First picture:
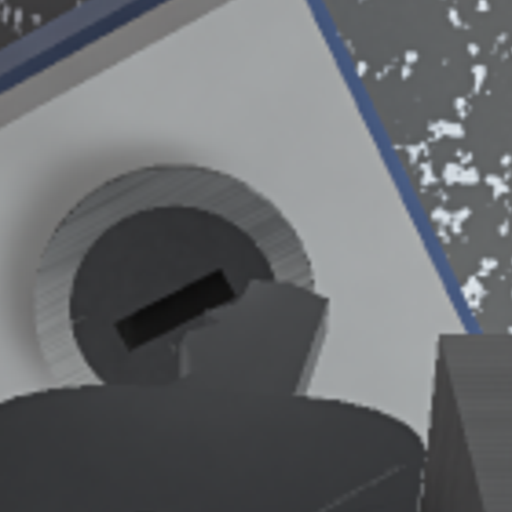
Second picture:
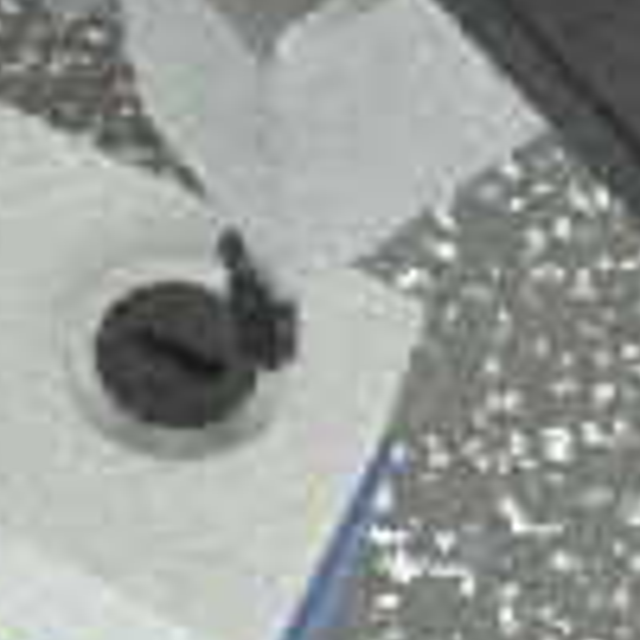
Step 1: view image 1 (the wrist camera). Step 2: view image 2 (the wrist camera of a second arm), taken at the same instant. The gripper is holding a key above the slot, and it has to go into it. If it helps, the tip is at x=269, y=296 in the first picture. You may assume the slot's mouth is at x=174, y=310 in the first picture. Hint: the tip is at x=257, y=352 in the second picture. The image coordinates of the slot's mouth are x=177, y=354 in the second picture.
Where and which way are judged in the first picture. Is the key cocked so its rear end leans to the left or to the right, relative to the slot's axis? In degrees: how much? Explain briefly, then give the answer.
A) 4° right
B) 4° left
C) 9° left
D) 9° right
Tip at x=269, y=296
30 mm back along its center line: x=179, y=490
If it were straight, that would be at x=289, y=468
The difference has a component of 109.3 px to the left
At about 22.34 px/mm, that's 109.3 / 22.34 = 4.9 mm
Its rear end leans asin(4.9 / 30) = 9° that way, so its tip points to the right
=> C

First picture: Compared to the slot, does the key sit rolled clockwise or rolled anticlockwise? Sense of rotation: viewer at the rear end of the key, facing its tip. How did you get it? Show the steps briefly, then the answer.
Across its tip, its midline runs from x=250, y=295 to x=288, y=297
Matched to the slot, that would run from x=252, y=304 to x=286, y=289
So it's rolled about 28° clockwise
=> Clockwise

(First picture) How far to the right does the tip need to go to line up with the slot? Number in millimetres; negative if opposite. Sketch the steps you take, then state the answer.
Tip at x=269, y=296, slot at x=174, y=310
Gap along the axis ≈ 7.0 mm
Pushed straight in, it lands at x=266, y=269
Its miss has a component of 91.2 px to the right
Scale that way ≈ 15.46 px/mm
Offset = 91.2 / 15.46 = 5.9 mm
=> -5.9

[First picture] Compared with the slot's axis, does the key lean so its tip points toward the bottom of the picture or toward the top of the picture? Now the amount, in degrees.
Up, 3°

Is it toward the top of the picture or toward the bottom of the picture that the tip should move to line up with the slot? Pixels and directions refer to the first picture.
Down

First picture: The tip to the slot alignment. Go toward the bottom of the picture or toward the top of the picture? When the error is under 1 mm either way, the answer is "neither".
Down
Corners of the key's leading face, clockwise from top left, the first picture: x=251, y=280, x=289, y=281, x=288, y=313, x=250, y=311
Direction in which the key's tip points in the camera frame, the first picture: [0.21, -0.43, 0.88]
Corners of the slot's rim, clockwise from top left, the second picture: x=140, y=322, x=227, y=365, x=215, y=386, x=128, y=343
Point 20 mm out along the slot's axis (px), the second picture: x=201, y=228
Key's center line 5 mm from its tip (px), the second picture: x=256, y=315
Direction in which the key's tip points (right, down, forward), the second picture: [0.10, 0.66, 0.75]
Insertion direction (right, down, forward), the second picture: [-0.03, 0.57, 0.82]
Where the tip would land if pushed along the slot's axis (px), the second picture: x=247, y=393
